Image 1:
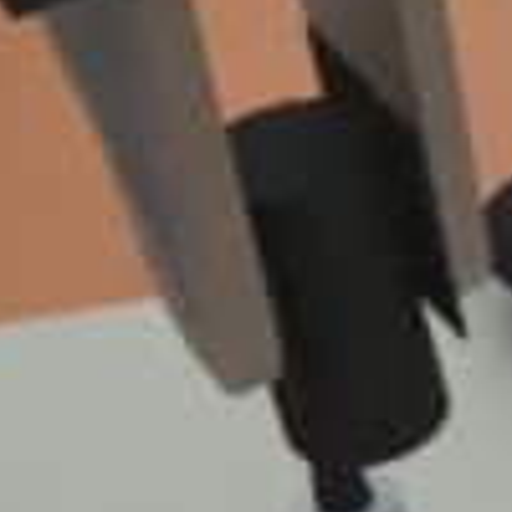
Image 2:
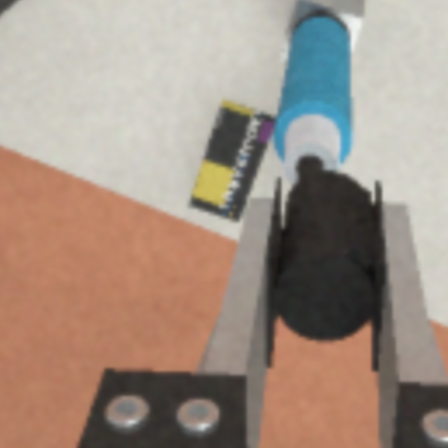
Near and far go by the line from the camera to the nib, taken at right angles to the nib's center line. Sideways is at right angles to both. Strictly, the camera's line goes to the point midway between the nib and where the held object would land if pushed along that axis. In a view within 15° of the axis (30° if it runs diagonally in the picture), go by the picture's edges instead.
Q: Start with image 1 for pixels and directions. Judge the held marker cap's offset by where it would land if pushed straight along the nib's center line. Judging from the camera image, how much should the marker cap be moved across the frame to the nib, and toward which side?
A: 4.7 mm toward the left
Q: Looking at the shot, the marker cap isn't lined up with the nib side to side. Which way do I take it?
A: Left
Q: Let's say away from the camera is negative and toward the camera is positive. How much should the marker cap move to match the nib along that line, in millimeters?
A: -2.5 mm
